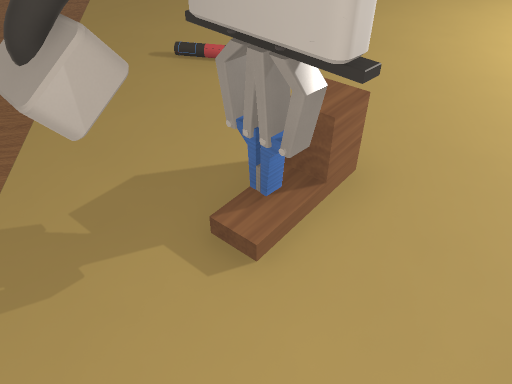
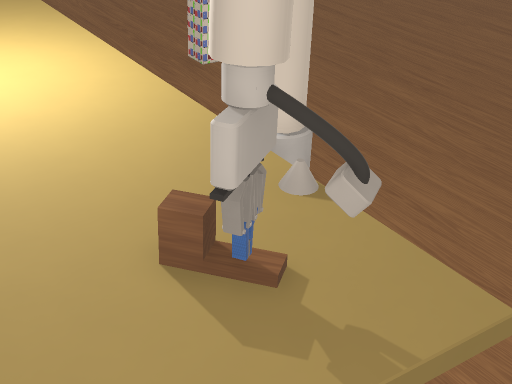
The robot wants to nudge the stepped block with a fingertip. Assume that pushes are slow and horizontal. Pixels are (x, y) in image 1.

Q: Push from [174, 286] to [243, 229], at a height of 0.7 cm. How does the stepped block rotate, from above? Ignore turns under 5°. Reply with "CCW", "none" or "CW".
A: none
